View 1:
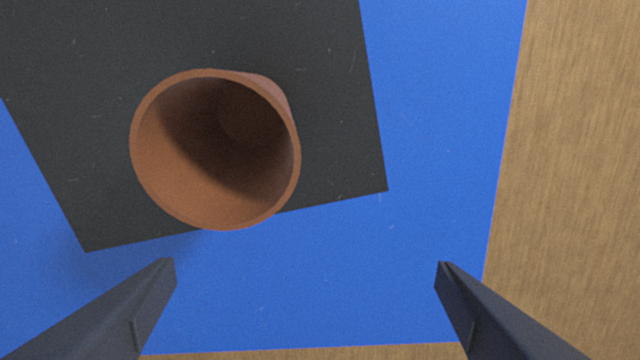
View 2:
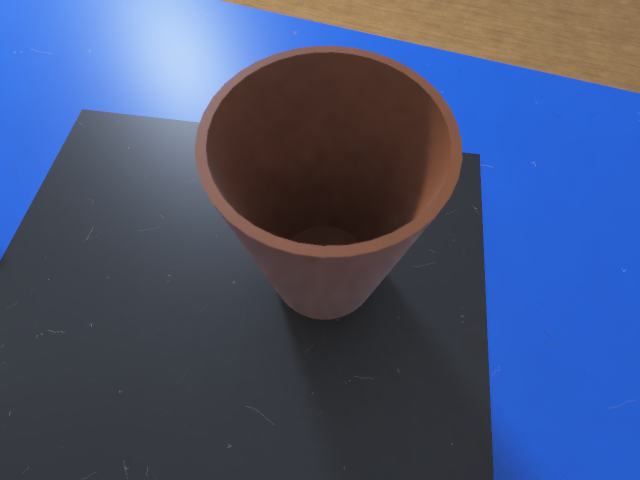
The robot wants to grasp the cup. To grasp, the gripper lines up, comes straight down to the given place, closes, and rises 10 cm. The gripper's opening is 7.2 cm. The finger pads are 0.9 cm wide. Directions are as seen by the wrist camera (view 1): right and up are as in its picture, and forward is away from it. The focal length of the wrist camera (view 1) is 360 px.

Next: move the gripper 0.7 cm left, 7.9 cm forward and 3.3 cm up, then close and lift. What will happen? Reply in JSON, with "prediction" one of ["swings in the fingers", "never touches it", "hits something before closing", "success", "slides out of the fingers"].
{"prediction": "never touches it"}

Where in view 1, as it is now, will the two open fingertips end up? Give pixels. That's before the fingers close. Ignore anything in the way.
(225, 164) and (370, 167)

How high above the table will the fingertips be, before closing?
12.0 cm

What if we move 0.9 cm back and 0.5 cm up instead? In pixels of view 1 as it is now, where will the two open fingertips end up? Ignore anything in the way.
(161, 259) and (446, 263)

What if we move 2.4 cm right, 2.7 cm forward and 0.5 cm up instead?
(274, 236) and (476, 239)

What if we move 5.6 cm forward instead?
(228, 237) and (394, 240)

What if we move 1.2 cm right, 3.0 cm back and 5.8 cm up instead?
(174, 3) and (545, 16)

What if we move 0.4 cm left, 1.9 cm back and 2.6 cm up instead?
(124, 176) and (446, 182)
